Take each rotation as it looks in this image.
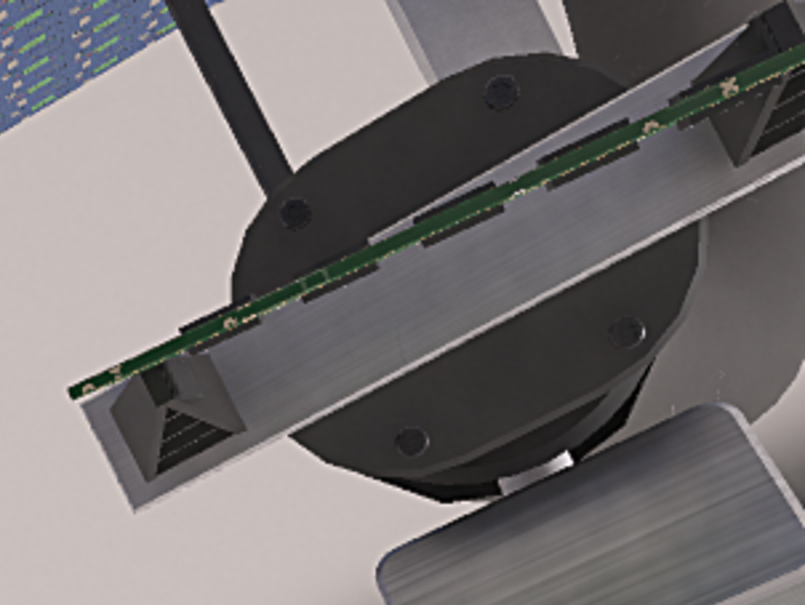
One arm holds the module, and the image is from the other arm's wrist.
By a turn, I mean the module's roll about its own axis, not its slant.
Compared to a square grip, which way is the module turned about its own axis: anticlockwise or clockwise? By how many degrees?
5° clockwise
